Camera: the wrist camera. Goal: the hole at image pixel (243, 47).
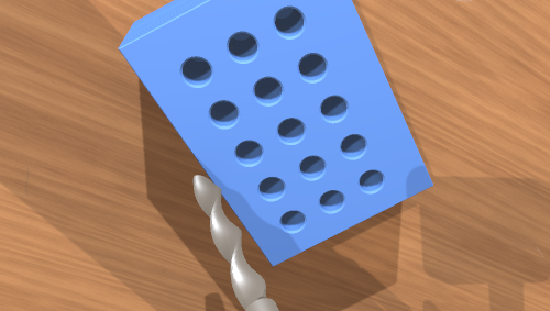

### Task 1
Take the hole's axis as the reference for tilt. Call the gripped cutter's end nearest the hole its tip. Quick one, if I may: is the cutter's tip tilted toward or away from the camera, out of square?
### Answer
Toward
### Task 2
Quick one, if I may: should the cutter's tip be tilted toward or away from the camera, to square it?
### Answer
Away
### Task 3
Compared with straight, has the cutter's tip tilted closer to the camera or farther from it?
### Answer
Closer to the camera.
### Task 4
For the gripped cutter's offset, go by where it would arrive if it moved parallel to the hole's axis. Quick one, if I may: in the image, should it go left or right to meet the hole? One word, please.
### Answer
right
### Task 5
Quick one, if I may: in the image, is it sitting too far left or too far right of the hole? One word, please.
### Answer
left
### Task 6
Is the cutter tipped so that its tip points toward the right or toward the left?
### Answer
Its tip points toward the left.
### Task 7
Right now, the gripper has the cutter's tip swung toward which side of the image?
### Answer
Left
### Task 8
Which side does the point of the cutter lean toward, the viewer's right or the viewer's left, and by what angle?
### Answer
The viewer's left, 15°
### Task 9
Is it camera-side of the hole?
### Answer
No.
